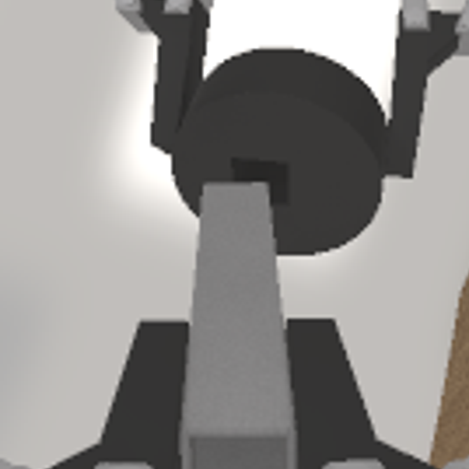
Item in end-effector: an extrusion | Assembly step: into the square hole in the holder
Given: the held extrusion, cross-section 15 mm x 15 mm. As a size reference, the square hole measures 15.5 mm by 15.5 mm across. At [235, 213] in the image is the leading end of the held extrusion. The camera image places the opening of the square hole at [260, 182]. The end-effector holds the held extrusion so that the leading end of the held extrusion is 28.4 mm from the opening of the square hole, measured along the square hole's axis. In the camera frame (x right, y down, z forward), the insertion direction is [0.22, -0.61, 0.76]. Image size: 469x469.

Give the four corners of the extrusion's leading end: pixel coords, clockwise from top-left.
[202, 183], [267, 182], [267, 242], [204, 242]
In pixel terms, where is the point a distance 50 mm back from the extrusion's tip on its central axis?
[236, 319]
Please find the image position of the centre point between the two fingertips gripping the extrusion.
[237, 370]
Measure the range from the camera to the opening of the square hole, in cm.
22.1 cm
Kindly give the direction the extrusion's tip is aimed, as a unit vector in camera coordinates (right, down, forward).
[-0.01, -0.28, 0.96]
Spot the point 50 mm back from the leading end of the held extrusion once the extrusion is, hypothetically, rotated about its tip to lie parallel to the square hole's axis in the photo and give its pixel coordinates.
[178, 388]
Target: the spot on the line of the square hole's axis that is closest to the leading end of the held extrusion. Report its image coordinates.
[237, 257]
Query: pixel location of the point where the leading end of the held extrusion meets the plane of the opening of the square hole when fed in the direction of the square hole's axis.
[259, 138]
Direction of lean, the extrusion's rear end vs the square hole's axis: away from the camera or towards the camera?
towards
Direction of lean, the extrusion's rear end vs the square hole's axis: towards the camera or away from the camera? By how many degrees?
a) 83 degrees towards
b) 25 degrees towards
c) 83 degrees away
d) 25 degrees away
b
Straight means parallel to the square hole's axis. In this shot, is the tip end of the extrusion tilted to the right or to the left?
It's tilted to the left.
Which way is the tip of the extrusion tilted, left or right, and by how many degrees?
Left, 7 degrees
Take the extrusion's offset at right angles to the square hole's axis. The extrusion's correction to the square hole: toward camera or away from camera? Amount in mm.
Away from camera, 14.8 mm.
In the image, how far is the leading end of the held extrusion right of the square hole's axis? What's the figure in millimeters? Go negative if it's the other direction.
-3.6
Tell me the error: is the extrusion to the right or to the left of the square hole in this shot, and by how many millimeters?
To the left, 3.6 millimeters
